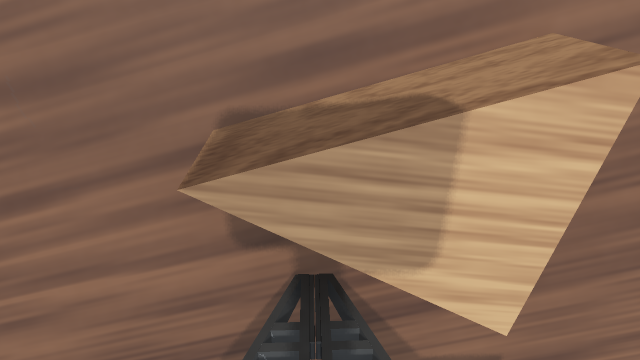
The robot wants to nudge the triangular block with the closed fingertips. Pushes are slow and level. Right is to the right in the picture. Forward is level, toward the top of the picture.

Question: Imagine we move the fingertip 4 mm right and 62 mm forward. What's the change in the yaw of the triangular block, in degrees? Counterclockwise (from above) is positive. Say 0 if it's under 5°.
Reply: -47

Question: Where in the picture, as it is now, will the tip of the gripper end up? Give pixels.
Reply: (330, 59)

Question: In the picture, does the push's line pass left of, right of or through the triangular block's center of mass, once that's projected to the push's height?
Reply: Left of it

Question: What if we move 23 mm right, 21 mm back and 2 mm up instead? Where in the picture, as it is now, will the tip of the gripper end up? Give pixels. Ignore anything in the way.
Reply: (389, 334)
